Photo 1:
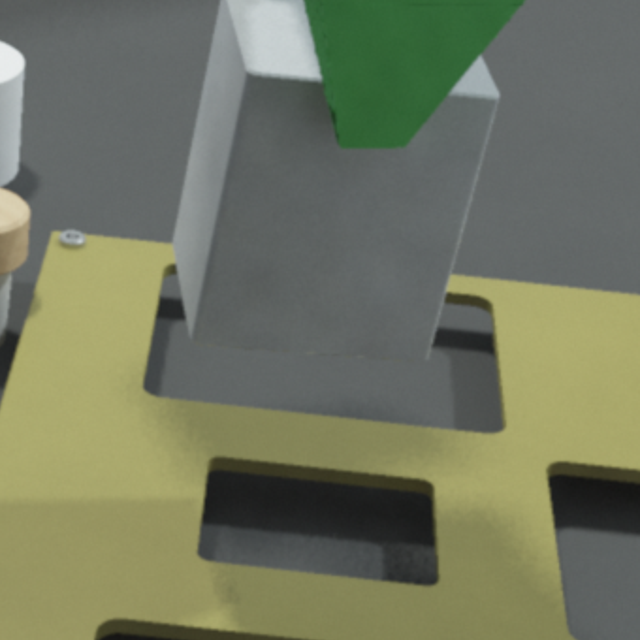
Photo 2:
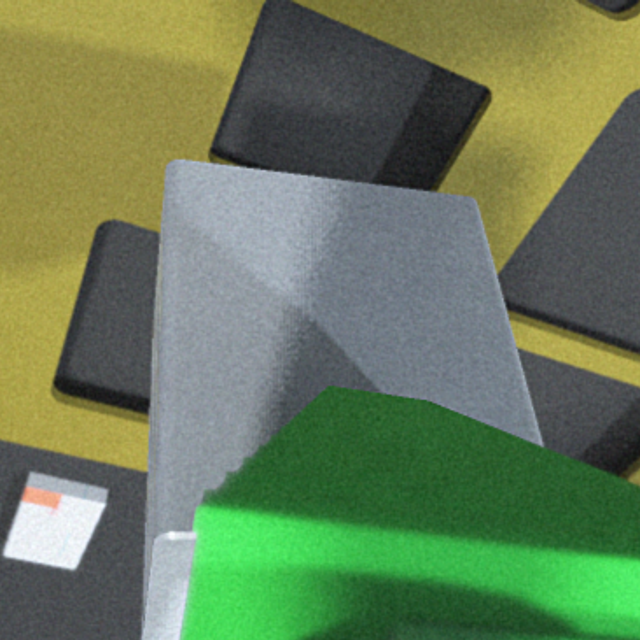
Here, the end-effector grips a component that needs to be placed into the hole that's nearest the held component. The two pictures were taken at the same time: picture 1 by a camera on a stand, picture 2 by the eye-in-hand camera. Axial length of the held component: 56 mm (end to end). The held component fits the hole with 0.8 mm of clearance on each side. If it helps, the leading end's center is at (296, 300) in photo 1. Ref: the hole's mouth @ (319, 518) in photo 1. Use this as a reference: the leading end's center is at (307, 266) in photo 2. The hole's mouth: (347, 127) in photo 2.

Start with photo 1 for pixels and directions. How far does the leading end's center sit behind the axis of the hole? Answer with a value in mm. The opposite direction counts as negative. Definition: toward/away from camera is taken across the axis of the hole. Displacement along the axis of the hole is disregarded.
0
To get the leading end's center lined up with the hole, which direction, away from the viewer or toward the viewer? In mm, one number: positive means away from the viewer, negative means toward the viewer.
0
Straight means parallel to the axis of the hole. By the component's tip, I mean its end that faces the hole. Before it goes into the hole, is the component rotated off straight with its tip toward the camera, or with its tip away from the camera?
It's rotated with its tip away from the camera.
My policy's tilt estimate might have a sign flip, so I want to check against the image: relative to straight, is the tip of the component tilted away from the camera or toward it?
The tip is tilted away from the camera.
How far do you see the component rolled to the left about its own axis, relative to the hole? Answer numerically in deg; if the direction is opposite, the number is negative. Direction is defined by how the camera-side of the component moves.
-11
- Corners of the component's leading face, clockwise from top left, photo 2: (169, 158), (476, 198), (410, 347), (155, 327)
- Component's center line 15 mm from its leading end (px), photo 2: (314, 340)
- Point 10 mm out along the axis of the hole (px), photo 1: (325, 475)
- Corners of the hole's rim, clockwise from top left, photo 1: (208, 454), (434, 480), (439, 587), (195, 560)
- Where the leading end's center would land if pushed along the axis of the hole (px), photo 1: (271, 511)
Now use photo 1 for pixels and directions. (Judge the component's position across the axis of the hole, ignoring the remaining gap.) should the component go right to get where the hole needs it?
yes
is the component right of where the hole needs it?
no
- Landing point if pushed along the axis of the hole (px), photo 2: (303, 107)
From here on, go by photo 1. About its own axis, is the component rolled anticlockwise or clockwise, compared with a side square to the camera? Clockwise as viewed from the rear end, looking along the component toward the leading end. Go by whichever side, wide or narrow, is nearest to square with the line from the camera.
Anticlockwise
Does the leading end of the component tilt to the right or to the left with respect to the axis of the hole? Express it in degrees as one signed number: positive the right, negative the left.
-6
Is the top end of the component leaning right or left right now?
Right
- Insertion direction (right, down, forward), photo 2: [-0.06, -0.75, 0.66]
